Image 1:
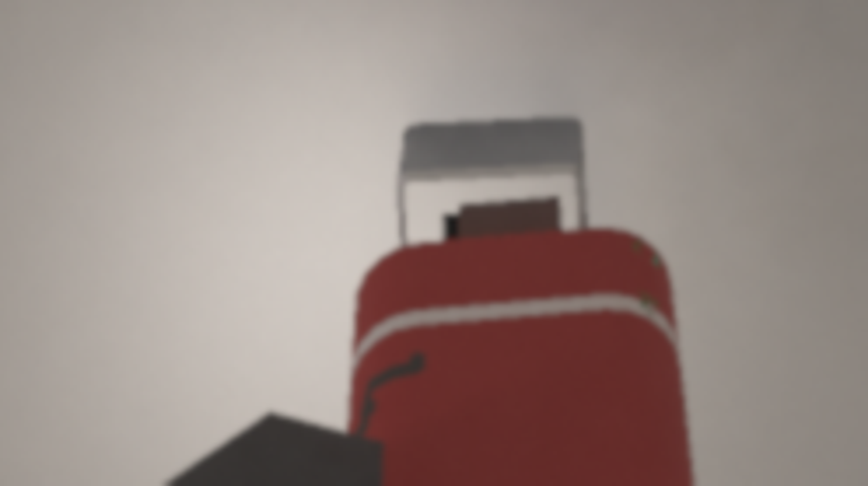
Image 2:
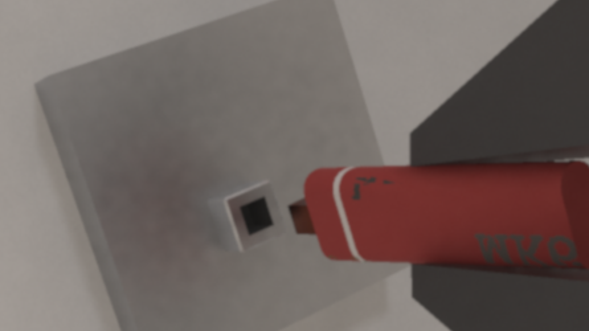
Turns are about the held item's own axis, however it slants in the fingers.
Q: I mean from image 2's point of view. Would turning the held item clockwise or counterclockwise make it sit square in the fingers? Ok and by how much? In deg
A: Clockwise, 21 degrees
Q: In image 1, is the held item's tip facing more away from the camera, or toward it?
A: Away
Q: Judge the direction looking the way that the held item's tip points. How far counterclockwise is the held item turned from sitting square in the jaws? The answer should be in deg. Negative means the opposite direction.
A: 21
